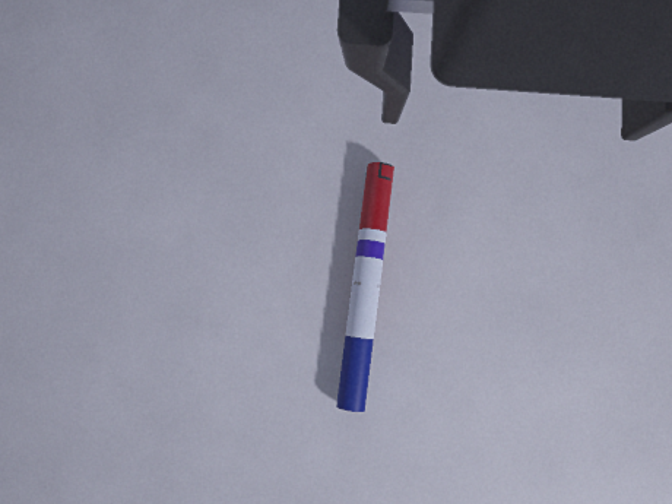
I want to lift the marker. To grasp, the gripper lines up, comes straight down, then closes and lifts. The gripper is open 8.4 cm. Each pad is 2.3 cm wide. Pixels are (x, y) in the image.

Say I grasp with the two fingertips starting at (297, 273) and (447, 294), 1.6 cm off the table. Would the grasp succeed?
No.
